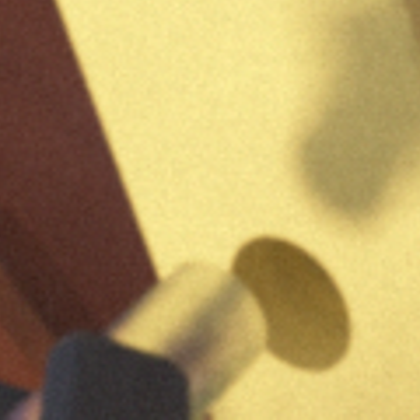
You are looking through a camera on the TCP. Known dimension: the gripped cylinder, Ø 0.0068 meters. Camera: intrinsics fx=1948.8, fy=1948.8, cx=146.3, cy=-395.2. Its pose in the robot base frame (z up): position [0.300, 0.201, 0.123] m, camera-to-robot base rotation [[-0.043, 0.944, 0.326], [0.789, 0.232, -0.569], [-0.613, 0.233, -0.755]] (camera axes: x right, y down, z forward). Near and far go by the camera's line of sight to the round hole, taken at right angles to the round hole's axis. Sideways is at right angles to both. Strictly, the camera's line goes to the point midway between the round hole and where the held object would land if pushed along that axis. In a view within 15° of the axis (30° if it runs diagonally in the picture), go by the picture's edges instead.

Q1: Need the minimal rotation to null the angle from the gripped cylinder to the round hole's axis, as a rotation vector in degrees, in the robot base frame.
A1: [3, 1, 0]
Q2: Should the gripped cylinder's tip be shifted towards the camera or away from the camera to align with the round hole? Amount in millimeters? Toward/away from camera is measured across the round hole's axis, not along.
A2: 3 mm away
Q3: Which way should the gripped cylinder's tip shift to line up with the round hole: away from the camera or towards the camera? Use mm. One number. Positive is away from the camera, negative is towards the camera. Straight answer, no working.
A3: 3
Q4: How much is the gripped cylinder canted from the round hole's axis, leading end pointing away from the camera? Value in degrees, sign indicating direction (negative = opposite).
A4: 2
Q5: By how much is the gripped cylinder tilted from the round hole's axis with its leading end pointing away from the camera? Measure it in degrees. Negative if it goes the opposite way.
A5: 2
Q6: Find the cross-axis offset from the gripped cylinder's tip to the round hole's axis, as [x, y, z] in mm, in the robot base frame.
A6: [4.1, 0.0, 0.0]
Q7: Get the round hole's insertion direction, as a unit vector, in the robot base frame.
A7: [0.00, 0.00, -1.00]
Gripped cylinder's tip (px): (222, 308)
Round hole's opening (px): (289, 303)
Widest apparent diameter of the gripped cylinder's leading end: 95 px
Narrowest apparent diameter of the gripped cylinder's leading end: 63 px
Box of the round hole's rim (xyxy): [229, 235, 352, 372]
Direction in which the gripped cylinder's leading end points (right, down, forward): [0.58, -0.23, 0.78]
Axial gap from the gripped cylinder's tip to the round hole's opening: 7 mm
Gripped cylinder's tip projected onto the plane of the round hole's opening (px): (293, 247)
